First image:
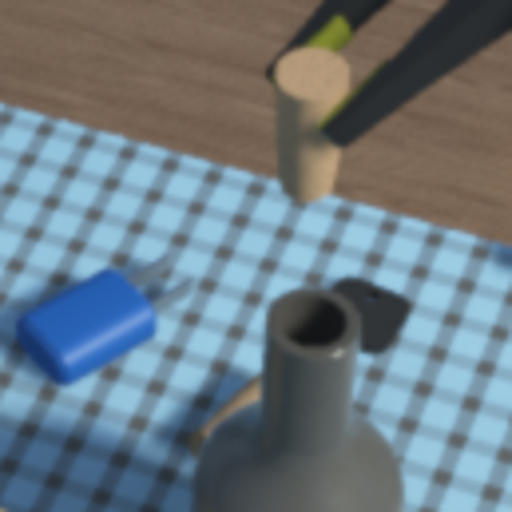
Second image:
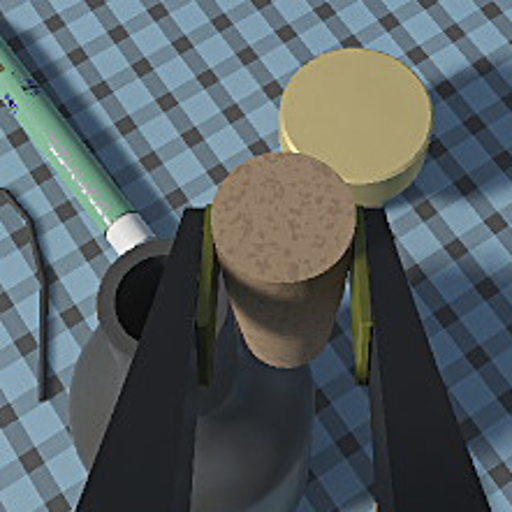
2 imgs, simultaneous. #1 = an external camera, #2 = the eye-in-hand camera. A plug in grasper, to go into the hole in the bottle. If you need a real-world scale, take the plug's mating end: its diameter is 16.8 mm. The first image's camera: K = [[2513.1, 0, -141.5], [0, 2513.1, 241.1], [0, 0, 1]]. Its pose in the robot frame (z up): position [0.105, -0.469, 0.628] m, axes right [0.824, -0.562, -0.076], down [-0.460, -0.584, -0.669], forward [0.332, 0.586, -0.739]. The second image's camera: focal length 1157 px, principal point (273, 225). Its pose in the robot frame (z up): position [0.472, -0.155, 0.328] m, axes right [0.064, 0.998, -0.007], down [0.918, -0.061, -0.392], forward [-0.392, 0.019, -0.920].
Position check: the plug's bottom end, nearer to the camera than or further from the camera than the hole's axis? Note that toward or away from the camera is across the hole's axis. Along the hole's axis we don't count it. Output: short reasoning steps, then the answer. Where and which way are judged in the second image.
The second image: tip at (287, 325), hole at (163, 300)
The first image: tip at (306, 182), hole at (312, 321)
Let g be the gap along the axis, d the offset away from the second image's camera, and s the offset to the right in the second image
s ≈ 19.4 mm
In the second image it looks -8.9 mm out along the axis: 0.35 g + 0.93 d - 0.13 s = -8.9
In the first image it looks 35.0 mm out along the axis: 0.65 g - 0.59 d + 0.48 s = 35.0
Solving: g = 24.8 mm, d = -16.2 mm
Answer: nearer
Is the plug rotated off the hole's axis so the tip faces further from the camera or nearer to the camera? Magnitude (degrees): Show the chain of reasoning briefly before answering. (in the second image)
Tip at (287, 325)
30 mm back along its center line: (284, 246)
If it were straight, that would be at (287, 252)
The difference has a component of 7.0 px further from the camera
At about 7.18 px/mm, that's 7.0 / 7.18 = 1.0 mm
Its top leans asin(1.0 / 30) = 2° that way, so its tip points nearer to the camera
Answer: nearer, 2 degrees
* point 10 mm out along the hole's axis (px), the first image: (315, 295)
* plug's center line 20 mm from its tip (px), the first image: (309, 128)
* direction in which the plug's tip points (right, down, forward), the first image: [0.09, 0.65, 0.76]
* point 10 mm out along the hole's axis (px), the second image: (157, 280)
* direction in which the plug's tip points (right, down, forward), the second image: [0.02, 0.42, 0.91]
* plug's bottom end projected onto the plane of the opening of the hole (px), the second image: (286, 370)
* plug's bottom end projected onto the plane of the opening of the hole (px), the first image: (300, 247)
